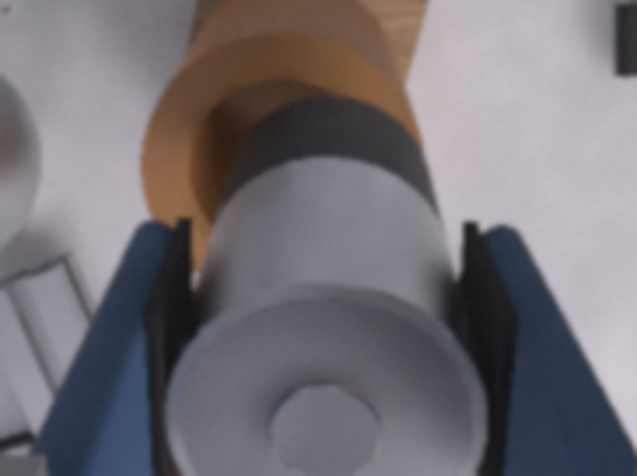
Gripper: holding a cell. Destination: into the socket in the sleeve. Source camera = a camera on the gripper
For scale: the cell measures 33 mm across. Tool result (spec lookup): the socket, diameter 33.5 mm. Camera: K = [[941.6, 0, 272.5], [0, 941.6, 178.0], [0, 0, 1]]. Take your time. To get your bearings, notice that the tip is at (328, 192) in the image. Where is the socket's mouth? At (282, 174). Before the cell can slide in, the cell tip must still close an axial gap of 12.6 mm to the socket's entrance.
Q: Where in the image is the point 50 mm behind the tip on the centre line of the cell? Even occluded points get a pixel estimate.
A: (325, 366)

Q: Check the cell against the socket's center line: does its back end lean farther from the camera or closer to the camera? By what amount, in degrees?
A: Farther, 2°

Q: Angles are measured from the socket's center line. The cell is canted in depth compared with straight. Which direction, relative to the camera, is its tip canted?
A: Toward the camera

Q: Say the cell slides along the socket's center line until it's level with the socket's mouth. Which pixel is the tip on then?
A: (327, 166)

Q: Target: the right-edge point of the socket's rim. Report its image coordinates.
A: (377, 178)

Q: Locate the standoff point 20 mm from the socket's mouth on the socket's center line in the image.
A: (277, 218)

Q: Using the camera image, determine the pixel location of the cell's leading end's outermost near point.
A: (334, 94)

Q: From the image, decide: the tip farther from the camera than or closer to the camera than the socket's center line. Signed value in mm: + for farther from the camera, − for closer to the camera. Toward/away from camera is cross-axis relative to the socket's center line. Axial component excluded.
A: -1.8

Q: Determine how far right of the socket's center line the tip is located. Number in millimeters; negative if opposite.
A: 7.9

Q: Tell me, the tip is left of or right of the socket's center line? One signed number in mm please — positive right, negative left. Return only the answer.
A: 7.9

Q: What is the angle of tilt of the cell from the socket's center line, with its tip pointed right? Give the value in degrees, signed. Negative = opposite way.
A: 1

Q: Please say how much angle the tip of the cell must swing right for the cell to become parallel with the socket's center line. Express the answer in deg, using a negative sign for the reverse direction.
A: -1

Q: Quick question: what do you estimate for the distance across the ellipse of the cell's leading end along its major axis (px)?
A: 204 px

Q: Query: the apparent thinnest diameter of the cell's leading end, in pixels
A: 187 px
